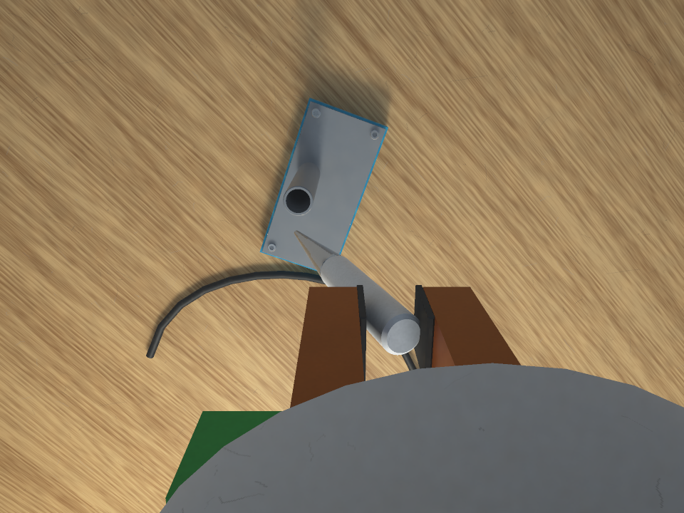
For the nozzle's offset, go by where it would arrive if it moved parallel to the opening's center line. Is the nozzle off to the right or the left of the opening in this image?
The right
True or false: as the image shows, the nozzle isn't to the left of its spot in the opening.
True
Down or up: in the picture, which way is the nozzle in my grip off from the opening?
down
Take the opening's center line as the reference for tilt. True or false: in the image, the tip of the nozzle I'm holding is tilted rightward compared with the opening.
False
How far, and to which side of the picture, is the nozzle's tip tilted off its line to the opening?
19° to the left
